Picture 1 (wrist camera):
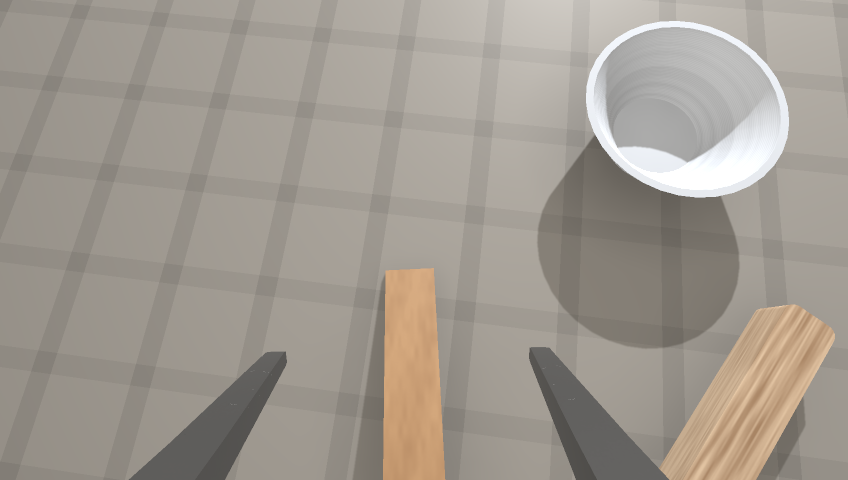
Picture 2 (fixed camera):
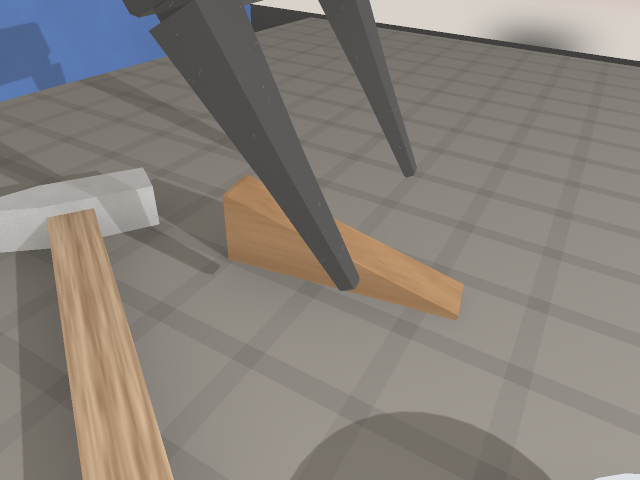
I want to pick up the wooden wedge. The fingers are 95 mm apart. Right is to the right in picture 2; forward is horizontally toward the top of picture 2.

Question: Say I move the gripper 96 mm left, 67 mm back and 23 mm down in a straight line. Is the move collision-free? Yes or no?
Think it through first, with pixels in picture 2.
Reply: Path of the gripper's tip: (386, 220) to (135, 364)
Height above the table: 37 mm to 14 mm
After 57 mm, a finger hits the wooden wedge at (320, 224).
Answer: No
